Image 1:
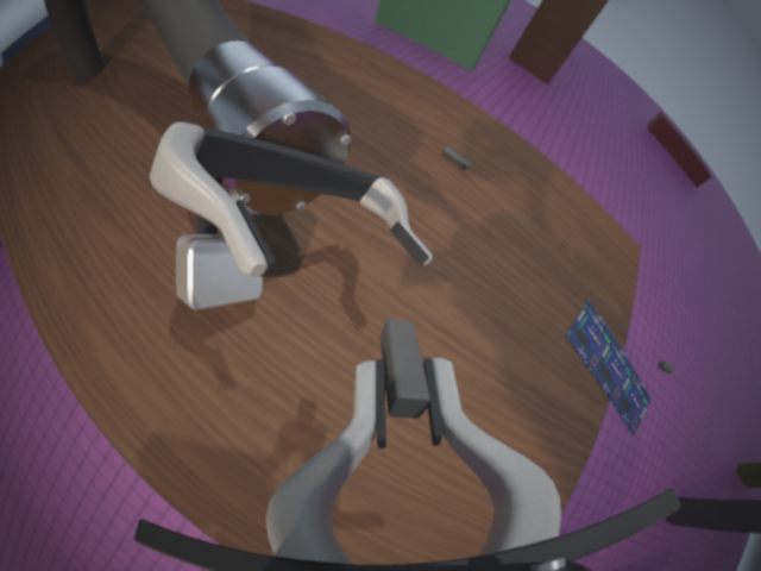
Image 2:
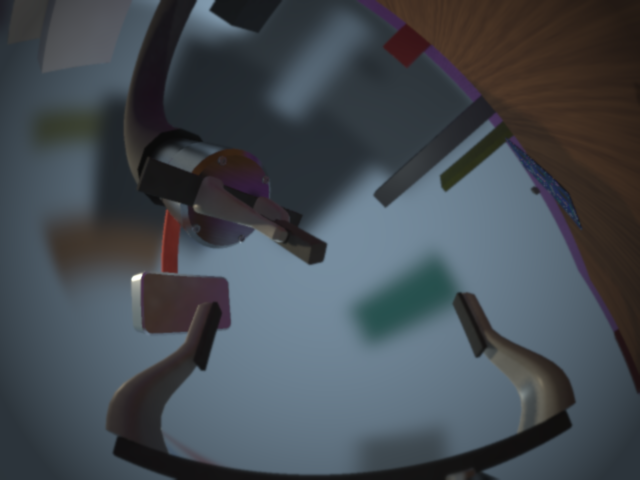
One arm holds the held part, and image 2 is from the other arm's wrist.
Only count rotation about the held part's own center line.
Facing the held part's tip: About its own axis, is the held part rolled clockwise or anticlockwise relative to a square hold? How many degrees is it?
19° anticlockwise

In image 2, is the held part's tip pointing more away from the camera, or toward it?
toward
